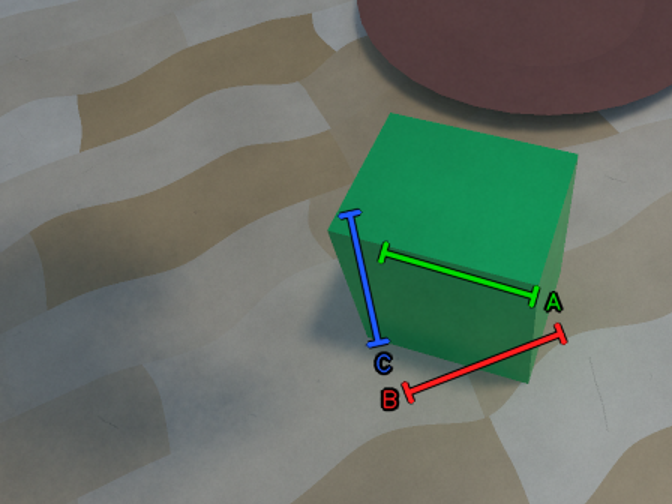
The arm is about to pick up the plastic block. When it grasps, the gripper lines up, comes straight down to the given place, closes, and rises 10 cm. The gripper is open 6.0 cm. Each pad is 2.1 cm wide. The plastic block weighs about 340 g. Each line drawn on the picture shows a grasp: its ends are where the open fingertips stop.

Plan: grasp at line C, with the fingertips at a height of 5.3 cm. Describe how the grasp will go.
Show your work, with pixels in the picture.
Open fingertips: (349, 214) and (378, 342)
Way in: clear.
The fingers overlap it by 3.3 cm from their tips.
They meet a corner or a slope.
That's too steep for friction to hold.
Answer: It slips out as the fingers close.
